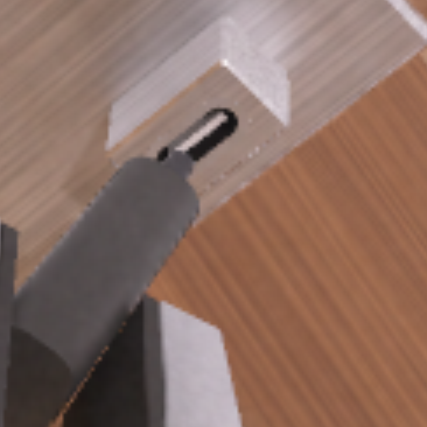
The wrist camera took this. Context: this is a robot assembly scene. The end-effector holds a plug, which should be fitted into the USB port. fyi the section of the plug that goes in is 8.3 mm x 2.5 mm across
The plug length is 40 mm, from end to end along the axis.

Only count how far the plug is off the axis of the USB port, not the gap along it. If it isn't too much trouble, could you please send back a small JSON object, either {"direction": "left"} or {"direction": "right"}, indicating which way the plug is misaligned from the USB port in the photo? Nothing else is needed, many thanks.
{"direction": "left"}
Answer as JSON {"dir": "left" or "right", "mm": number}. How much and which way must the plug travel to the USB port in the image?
{"dir": "right", "mm": 2.8}
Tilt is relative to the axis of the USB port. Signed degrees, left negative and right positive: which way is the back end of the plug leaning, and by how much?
-14°
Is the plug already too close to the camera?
Yes
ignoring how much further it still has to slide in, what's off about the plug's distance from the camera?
it's too close
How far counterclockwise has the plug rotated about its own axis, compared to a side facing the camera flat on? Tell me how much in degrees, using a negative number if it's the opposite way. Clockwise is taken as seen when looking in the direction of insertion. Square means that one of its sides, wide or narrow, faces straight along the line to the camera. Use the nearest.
2
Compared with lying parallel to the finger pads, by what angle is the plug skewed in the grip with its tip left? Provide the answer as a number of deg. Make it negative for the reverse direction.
-18
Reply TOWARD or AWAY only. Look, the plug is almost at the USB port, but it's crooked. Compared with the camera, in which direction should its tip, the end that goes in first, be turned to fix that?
TOWARD
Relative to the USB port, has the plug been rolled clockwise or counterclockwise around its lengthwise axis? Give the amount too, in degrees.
counterclockwise, 16°
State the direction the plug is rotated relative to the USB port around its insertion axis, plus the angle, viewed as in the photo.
counterclockwise, 16°
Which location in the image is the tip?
(163, 188)
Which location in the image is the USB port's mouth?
(197, 141)
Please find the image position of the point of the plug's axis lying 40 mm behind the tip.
(9, 392)
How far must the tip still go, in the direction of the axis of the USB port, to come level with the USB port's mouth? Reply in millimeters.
10.7 mm
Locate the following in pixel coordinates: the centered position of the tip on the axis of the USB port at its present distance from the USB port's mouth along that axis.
(194, 202)
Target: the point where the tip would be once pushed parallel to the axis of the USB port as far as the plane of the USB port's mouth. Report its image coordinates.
(167, 128)
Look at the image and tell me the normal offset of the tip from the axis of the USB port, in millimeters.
3.0 mm
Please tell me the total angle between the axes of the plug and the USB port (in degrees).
16°
